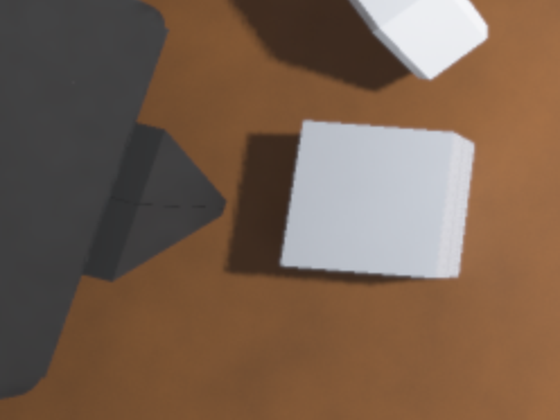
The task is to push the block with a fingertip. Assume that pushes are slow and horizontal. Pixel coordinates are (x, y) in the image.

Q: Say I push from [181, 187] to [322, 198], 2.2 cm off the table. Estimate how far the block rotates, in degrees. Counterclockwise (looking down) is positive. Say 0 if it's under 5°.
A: 0
